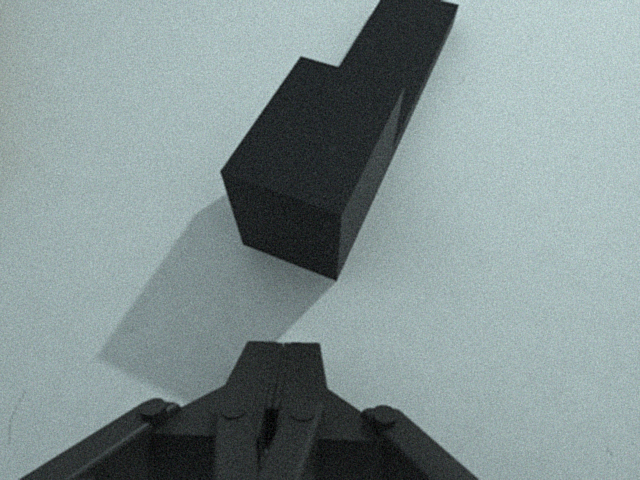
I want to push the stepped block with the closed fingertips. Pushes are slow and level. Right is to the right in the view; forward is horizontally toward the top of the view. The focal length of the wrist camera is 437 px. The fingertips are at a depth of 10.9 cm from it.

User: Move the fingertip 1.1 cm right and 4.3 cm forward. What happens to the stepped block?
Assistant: It slides along with almost no turn.

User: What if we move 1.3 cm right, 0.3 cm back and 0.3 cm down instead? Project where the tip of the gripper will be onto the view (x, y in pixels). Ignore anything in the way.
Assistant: [333, 376]

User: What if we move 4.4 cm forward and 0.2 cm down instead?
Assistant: [290, 218]
